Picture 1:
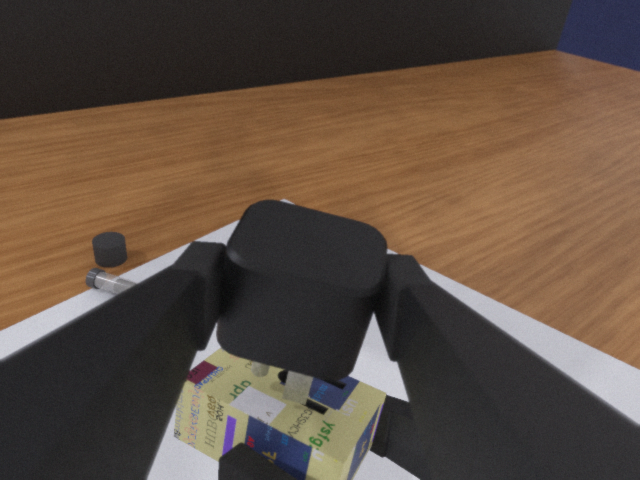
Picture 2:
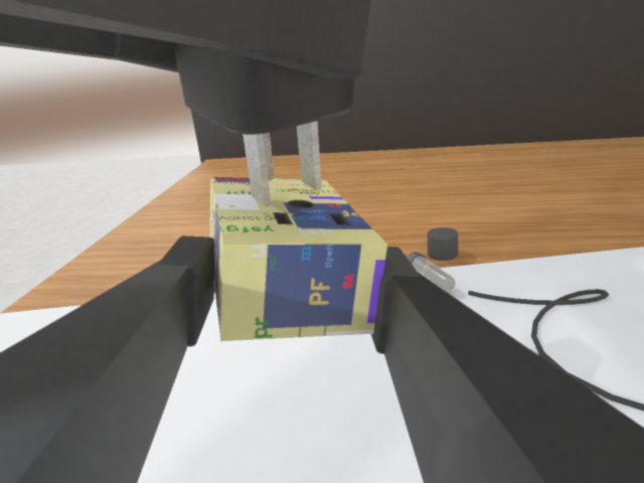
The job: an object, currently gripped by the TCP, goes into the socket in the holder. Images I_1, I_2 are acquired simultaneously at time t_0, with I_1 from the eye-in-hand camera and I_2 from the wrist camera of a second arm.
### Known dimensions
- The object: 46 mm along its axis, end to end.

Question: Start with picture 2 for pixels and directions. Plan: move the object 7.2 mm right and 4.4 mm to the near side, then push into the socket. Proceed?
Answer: Not yet. Swing the object's rear end 9° right and 9° to the far side, pivoting on its tip. Turn it 19° clockwise, as seen from its rear end. Then make that move, and guide it straight in.
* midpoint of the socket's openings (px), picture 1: (306, 385)
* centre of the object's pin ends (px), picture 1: (280, 376)
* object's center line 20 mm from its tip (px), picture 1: (292, 324)
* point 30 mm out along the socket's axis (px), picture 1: (326, 292)
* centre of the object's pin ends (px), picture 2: (276, 187)
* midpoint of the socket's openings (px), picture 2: (306, 211)
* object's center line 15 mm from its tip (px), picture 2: (268, 122)
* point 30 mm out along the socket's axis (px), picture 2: (318, 71)
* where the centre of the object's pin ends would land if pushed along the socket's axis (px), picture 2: (275, 203)
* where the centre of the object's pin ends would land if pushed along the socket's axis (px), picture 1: (278, 388)
